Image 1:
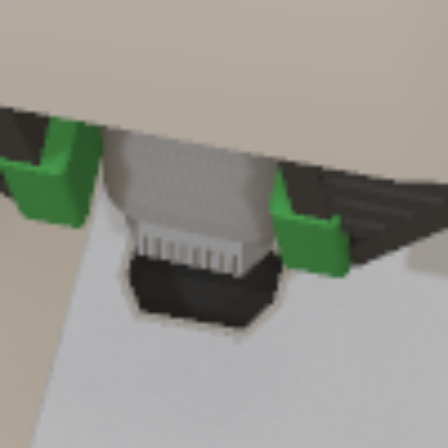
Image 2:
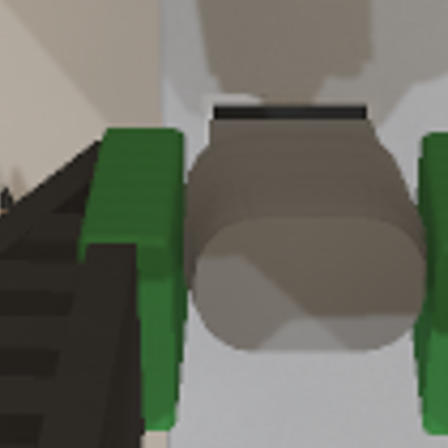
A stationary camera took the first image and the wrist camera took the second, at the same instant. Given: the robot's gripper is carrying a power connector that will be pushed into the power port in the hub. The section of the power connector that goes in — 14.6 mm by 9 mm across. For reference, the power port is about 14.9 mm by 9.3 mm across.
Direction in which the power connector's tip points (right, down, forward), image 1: [-0.06, 0.41, 0.91]
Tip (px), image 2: (289, 166)
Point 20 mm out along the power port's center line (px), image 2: (289, 219)
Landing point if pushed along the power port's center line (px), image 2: (289, 139)
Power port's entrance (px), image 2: (290, 150)
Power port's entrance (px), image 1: (202, 280)
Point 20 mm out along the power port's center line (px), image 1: (193, 173)
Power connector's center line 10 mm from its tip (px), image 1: (201, 173)
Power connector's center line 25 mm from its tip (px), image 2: (307, 268)
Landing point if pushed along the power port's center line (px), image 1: (204, 271)
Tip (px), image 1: (200, 227)

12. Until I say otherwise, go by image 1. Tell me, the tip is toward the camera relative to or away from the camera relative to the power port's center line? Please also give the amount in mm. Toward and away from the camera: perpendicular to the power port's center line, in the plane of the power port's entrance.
Away, 1.0 mm
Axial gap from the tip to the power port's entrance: 8.5 mm

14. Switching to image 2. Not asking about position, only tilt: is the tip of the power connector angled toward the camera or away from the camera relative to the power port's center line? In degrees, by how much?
0°
